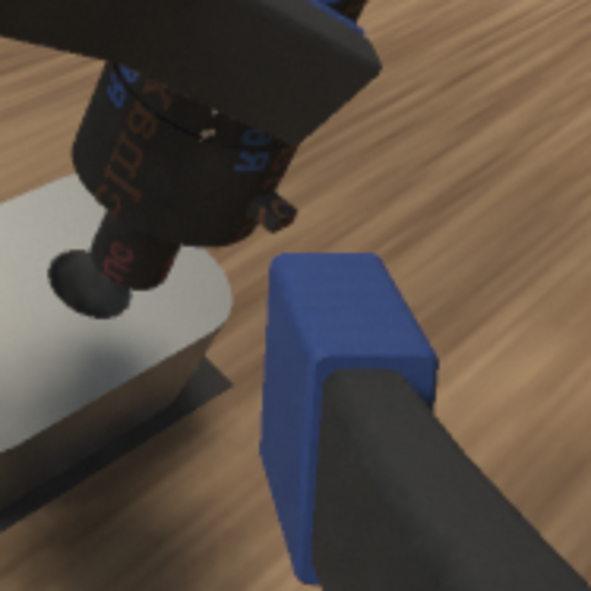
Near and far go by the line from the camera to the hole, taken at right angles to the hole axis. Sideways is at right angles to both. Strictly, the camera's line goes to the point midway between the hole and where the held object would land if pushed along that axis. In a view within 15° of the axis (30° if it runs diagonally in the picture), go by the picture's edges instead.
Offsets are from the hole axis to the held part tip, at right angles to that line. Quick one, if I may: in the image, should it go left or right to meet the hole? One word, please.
left
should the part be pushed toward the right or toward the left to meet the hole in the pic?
toward the left
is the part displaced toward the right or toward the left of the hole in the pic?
toward the right
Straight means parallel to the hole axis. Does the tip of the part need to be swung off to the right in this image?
No.
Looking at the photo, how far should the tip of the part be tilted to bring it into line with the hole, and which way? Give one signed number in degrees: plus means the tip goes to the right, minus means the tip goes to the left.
-2.5°
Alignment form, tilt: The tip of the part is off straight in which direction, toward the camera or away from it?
The tip is off straight by 4.5° toward the camera.
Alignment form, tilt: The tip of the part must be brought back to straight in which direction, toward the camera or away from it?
The tip must be brought back 4.5° away from the camera.
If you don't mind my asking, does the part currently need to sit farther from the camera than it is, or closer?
farther
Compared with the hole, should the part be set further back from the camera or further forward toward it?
Further back
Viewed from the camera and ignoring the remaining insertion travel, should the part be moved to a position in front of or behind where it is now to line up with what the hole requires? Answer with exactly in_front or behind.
behind
